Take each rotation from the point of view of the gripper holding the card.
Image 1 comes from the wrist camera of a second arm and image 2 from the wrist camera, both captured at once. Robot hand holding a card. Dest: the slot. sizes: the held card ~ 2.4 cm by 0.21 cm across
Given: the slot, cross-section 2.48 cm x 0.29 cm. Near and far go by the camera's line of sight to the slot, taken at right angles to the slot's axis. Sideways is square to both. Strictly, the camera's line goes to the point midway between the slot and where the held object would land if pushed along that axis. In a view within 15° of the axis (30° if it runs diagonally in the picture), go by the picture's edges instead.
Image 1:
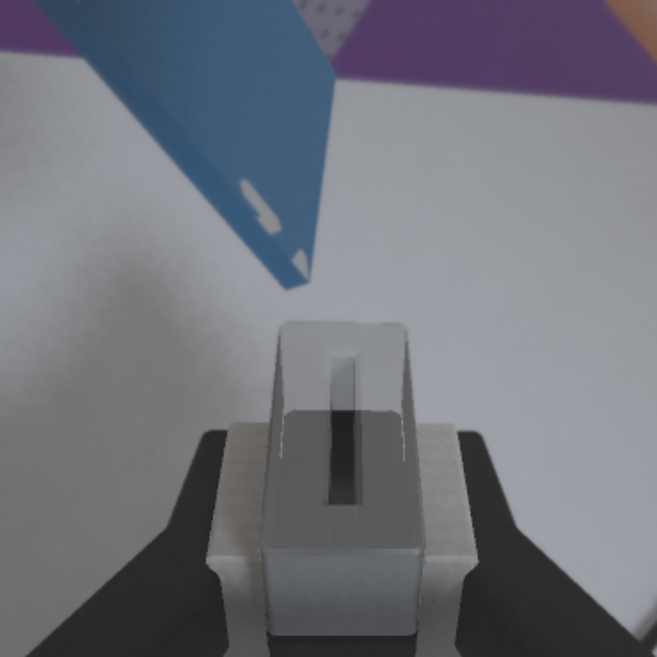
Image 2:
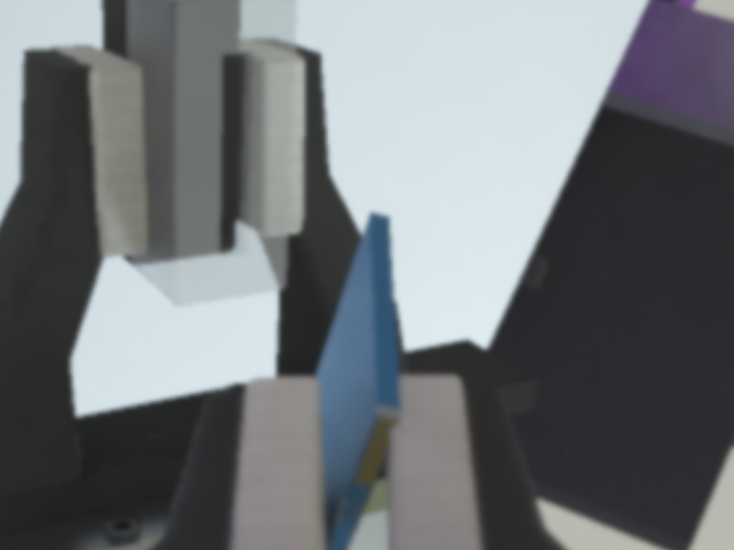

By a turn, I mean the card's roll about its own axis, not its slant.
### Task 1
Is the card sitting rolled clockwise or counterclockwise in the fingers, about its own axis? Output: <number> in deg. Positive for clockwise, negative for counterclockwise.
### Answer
16

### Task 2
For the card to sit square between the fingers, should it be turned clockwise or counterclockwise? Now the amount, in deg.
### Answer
16° counterclockwise
